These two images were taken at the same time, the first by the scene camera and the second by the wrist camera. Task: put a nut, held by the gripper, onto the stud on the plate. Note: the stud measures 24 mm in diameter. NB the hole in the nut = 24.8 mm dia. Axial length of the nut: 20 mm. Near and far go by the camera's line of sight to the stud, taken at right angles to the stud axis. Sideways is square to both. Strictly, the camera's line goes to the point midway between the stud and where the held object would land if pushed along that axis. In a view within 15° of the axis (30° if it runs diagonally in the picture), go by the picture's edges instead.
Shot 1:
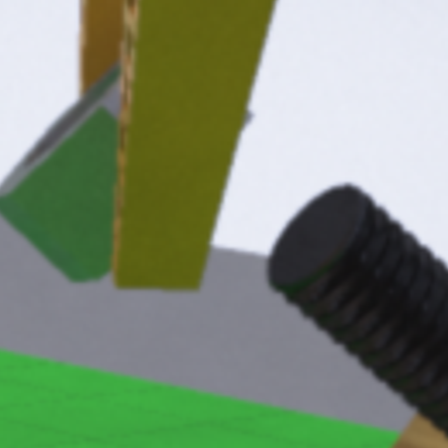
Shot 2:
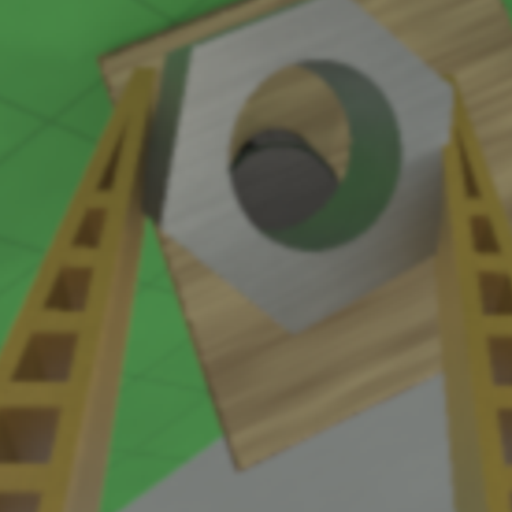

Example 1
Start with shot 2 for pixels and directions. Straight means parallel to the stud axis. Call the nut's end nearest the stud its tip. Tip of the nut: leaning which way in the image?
Left
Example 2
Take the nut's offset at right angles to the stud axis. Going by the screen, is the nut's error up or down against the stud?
The error is up on the screen.
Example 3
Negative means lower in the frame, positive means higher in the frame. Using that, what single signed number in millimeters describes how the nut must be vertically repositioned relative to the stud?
-12 mm
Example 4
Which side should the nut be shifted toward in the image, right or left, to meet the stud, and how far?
Right, 1 mm
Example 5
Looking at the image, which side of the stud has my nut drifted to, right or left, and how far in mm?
Left, 1 mm
